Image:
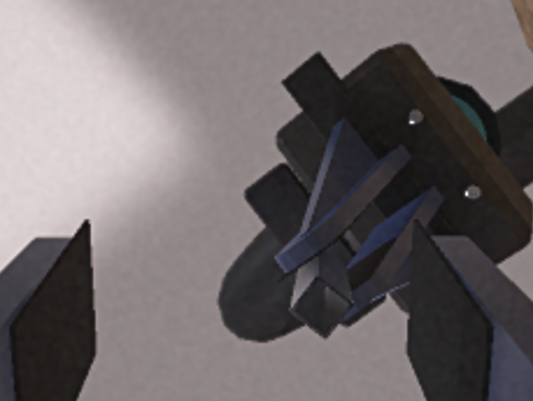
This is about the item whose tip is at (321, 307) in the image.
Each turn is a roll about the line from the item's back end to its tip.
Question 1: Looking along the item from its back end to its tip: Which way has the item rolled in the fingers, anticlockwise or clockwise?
clockwise

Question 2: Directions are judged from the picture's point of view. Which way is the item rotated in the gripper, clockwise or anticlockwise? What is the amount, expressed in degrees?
15° anticlockwise
